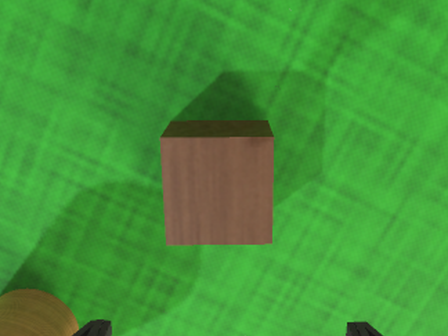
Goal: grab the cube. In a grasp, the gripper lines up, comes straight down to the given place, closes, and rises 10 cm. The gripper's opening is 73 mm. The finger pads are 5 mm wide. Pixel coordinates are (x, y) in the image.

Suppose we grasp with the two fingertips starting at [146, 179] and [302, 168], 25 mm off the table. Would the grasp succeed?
Yes
